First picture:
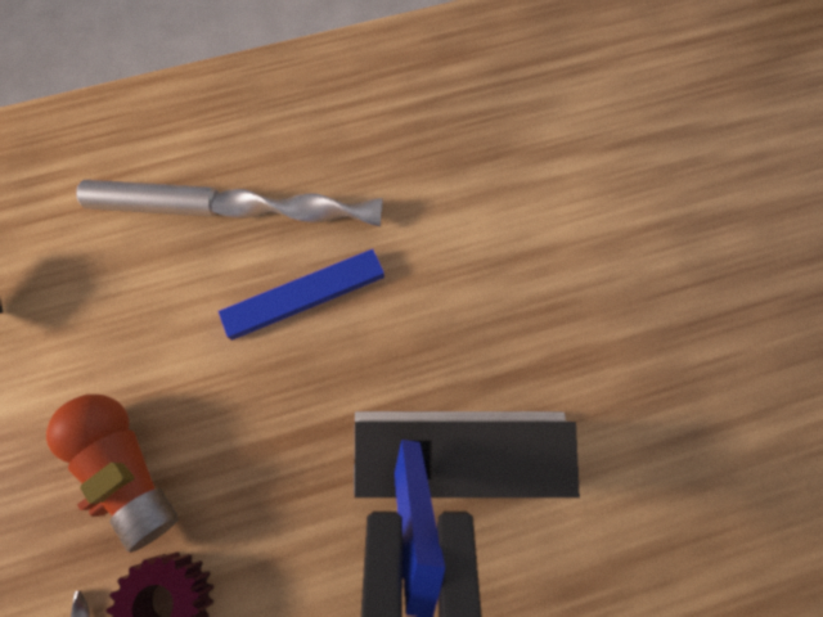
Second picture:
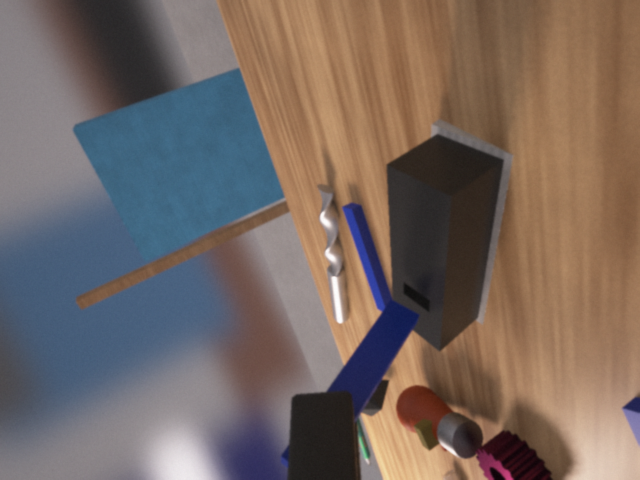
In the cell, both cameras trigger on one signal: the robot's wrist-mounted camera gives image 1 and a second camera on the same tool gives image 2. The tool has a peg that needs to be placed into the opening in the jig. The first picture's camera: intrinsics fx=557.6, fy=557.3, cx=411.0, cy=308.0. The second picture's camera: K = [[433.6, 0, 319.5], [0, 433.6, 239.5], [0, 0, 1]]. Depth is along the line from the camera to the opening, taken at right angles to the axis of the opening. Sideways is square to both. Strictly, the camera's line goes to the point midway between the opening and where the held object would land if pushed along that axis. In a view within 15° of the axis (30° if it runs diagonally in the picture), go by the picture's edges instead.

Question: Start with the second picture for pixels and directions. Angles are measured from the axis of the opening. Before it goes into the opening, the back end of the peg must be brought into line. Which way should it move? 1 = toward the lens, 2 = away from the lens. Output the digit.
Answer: 2

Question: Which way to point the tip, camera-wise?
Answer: Toward the camera.

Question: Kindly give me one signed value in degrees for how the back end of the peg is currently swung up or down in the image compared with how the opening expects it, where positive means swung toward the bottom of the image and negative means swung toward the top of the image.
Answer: +14°

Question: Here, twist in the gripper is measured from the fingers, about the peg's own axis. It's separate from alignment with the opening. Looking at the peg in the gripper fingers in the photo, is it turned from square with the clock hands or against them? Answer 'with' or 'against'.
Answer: with

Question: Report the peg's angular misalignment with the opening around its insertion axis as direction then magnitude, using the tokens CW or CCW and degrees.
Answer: CW 11

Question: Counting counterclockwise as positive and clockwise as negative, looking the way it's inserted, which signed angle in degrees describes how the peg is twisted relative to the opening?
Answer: -11°

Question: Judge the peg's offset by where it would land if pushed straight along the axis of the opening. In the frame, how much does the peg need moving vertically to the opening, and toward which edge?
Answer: 1 mm, toward the top edge

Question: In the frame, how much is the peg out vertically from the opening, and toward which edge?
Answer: 1 mm, toward the bottom edge

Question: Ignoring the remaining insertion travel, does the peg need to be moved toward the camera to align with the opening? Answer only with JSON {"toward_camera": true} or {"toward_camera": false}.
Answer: {"toward_camera": true}

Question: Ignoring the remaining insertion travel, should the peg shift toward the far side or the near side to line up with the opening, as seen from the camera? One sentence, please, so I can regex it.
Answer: It should shift toward the near side.
